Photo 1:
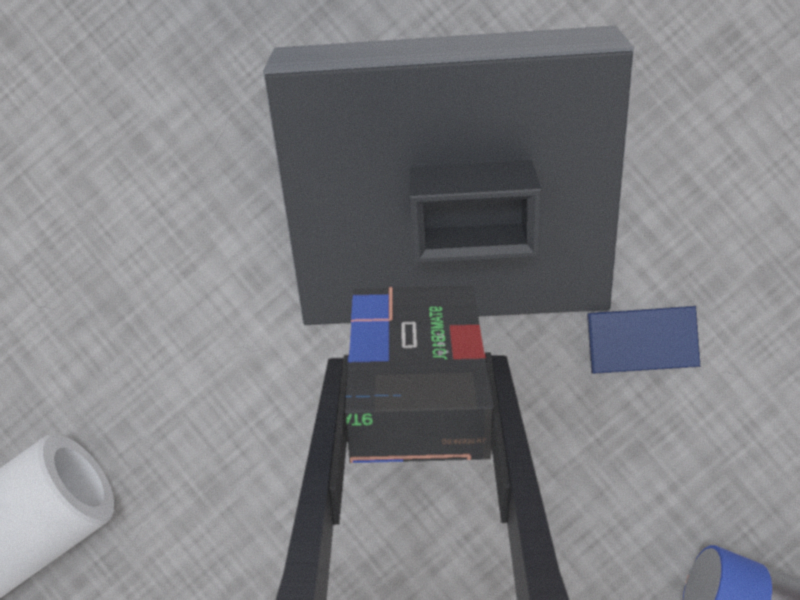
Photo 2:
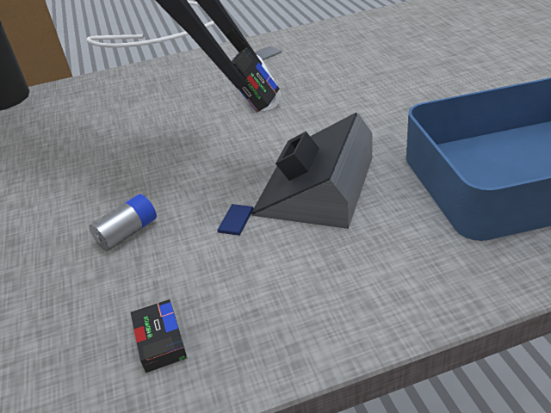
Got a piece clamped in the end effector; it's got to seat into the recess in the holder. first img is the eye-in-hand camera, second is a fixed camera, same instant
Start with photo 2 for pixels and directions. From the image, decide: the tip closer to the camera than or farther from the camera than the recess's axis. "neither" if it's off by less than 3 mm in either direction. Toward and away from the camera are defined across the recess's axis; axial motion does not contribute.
Farther

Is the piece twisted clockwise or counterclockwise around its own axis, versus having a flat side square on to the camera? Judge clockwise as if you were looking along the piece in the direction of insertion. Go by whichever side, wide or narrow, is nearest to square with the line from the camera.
Clockwise

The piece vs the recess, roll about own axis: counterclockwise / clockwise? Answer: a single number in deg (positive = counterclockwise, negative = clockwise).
-2

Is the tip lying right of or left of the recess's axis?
Right

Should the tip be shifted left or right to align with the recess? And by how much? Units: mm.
9.7 mm left

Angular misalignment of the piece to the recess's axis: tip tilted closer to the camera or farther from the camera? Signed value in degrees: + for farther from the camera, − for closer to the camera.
1

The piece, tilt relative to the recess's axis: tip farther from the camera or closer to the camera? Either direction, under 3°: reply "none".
none
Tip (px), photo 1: (413, 310)
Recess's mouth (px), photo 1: (476, 227)
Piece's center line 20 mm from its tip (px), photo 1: (416, 360)
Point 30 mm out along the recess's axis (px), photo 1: (484, 283)
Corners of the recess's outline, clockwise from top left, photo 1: (423, 207), (528, 201), (527, 247), (425, 252)
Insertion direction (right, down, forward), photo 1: [0.01, -0.54, 0.84]
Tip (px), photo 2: (268, 100)
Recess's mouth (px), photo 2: (290, 146)
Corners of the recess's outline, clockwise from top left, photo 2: (289, 141), (301, 134), (292, 153), (279, 159)
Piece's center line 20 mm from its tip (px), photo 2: (254, 82)
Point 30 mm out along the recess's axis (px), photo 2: (269, 119)
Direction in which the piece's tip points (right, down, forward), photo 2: [0.61, 0.70, 0.38]
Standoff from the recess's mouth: 39.8 mm
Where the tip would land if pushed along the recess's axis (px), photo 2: (296, 136)
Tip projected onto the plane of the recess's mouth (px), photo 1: (412, 232)

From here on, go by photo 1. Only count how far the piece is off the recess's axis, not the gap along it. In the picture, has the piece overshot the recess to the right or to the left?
It has overshot to the left.

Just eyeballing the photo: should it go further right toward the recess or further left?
It should go further right.
